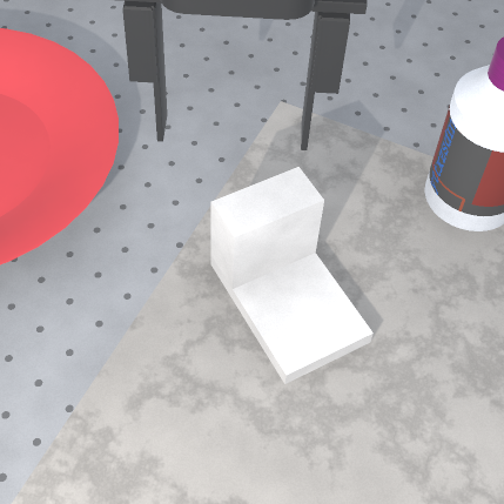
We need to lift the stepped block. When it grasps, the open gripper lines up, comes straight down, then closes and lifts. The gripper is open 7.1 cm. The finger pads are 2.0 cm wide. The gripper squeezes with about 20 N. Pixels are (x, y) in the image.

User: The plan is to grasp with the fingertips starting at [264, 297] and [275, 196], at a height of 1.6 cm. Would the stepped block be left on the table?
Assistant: No
